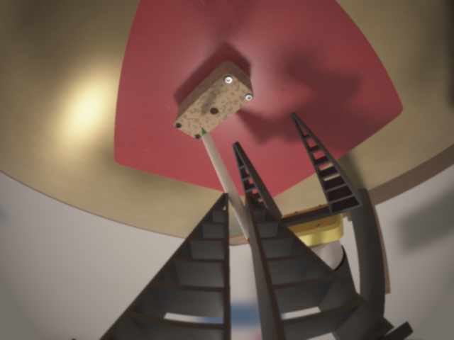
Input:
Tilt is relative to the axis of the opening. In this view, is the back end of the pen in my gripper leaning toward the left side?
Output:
No
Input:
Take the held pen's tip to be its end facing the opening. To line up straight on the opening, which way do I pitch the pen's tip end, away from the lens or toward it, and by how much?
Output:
Toward the lens, 6°
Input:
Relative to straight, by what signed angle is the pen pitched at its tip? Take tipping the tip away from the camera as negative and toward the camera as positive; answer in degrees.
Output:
-6°
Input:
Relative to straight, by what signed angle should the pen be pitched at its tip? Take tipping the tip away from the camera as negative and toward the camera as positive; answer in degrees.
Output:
+6°
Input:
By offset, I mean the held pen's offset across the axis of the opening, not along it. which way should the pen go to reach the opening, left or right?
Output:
right
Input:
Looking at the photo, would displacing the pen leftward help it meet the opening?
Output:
No
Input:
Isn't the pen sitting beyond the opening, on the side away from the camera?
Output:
Yes
